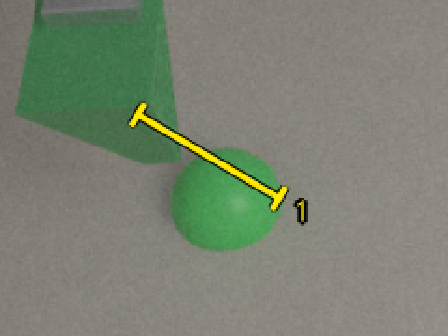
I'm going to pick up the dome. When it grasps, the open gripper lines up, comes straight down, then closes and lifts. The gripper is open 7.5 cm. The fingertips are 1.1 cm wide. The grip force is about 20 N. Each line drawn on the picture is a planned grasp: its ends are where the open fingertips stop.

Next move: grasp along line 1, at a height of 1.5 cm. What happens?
It slips out of the fingers as they lift.
